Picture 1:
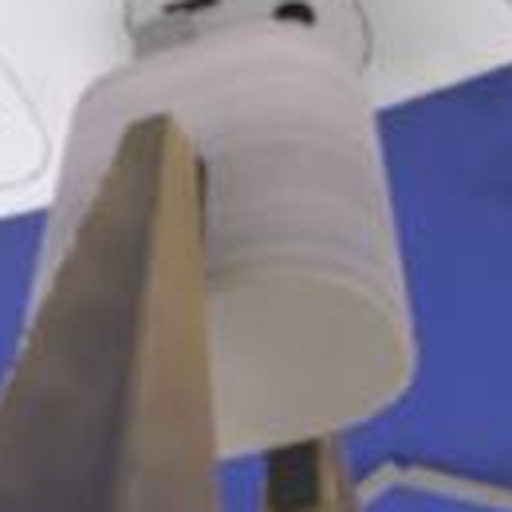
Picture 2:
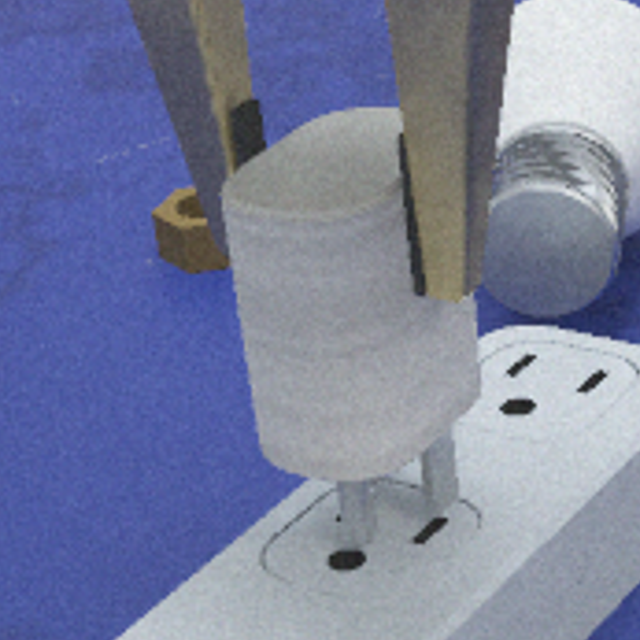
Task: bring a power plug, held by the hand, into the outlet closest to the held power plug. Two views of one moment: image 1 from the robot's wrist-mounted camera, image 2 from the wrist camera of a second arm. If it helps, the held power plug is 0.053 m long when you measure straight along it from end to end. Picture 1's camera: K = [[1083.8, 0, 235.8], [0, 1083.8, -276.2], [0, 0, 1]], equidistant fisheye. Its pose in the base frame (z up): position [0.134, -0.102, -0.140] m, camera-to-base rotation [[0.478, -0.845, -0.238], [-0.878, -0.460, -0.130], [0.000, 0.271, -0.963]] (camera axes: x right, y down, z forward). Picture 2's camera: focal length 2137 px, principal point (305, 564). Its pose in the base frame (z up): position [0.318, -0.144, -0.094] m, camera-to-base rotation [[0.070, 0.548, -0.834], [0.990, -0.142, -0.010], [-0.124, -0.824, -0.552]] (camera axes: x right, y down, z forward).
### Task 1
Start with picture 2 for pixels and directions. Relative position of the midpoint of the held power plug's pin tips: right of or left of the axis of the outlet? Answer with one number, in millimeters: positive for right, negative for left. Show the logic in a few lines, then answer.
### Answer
Leading end at (384, 517), outlet at (371, 538)
Gap along the axis ≈ 1.4 mm
Pushed straight in, it lands at (385, 525)
Its miss has a component of 16.2 px right
Scale that way ≈ 7.26 px/mm
Offset = 16.2 / 7.26 = 2.2 mm
Answer: 2.2
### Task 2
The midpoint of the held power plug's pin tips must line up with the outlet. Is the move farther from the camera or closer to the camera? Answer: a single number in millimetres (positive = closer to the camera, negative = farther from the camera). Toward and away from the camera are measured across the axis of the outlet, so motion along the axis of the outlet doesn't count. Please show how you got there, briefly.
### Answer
Picture 2: leading end at (384, 517), outlet at (371, 538)
Picture 1: leading end at (222, 46), outlet at (249, 33)
Let g be the gap along the axis, d the offset away from picture 2's camera, and s the offset to the right in picture 2
s ≈ 2.2 mm
In picture 2 it looks 2.6 mm out along the axis: 0.84 g + 0.55 d = 2.6
In picture 1 it looks -3.3 mm across the axis (right is positive): -0.52 d - 0.85 s = -3.3
Solving: g = 1.3 mm, d = 2.7 mm
Answer: 2.7
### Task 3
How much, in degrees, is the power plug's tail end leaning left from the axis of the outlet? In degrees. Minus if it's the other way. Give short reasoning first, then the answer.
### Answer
Leading end at (384, 517)
50 mm back along its center line: (343, 182)
If it were straight, that would be at (343, 182)
The difference has a component of 0.0 px right
At about 8.0 px/mm, that's 0.0 / 8.0 = 0.0 mm
Its tail end leans asin(0.0 / 50) = 0° that way
Answer: 0
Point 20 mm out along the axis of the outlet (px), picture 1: (251, 130)
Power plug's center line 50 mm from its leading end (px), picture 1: (215, 354)
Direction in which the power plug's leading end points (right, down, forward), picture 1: [0.00, -0.27, 0.96]
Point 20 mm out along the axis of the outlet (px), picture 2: (354, 412)
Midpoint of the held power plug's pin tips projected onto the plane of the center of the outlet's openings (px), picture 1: (222, 40)
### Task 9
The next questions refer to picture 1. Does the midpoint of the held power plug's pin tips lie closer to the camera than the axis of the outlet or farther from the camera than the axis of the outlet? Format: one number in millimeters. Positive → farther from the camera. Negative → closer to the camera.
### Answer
1.1
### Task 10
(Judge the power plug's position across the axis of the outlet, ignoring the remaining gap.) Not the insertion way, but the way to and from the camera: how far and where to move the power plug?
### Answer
1.1 mm closer to the camera
